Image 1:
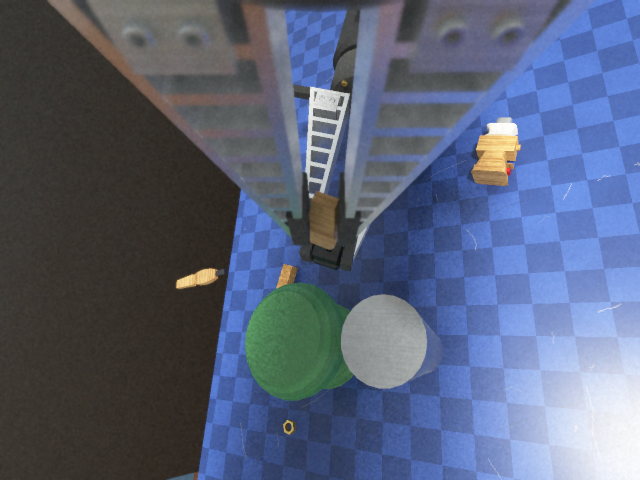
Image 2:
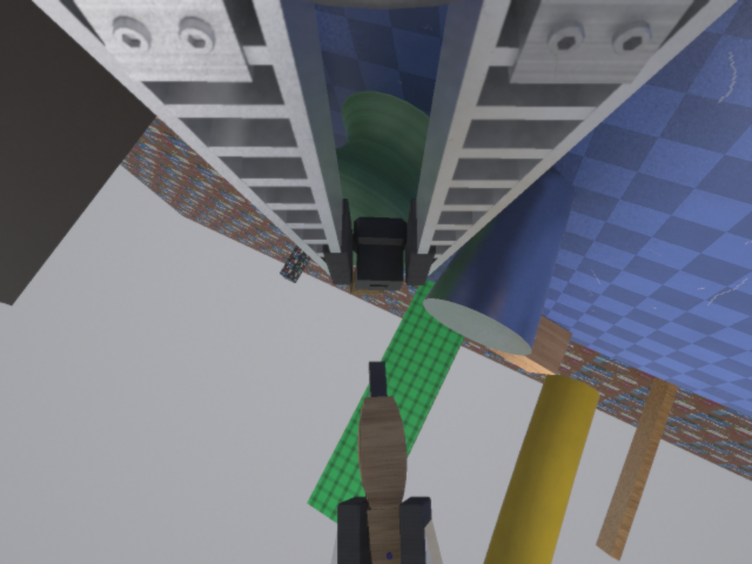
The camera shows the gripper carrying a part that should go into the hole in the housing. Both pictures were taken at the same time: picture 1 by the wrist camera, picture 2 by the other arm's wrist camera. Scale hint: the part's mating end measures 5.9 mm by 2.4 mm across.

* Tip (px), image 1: [321, 248]
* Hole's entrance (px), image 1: [327, 248]
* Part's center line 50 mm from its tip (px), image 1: [323, 219]
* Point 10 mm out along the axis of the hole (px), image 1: [326, 245]
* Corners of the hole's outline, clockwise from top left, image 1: [322, 245], [332, 247], [331, 252], [321, 249]
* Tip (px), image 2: [376, 361]
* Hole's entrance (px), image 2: [378, 285]
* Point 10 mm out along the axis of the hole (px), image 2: [378, 312]
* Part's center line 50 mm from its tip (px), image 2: [385, 518]
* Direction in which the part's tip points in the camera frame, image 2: [-0.06, -0.95, 0.31]
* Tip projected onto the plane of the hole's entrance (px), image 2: [377, 289]
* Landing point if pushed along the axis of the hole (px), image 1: [324, 257]

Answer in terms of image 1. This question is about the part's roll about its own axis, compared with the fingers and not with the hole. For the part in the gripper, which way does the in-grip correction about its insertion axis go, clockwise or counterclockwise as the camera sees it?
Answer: counterclockwise

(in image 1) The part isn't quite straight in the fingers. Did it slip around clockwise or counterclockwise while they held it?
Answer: It slipped around clockwise, 22 degrees.

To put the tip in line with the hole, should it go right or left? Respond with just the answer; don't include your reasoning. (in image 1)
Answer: Right

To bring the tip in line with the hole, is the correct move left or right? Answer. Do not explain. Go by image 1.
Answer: Right

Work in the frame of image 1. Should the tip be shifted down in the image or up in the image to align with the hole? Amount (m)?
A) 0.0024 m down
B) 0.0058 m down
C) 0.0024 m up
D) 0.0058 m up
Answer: D

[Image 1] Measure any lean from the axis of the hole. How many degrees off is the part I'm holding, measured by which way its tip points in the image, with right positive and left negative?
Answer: -5°

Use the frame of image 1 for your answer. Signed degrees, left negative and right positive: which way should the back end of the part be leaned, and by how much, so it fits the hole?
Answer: -5°

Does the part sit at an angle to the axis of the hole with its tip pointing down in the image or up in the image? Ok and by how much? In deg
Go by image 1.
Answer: Down, 1 degree

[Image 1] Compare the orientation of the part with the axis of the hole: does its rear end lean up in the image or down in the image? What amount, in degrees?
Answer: Up, 1 degree

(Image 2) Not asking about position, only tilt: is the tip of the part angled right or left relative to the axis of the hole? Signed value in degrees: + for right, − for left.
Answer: -4

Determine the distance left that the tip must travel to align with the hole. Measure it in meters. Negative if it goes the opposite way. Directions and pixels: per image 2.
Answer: -0.0005
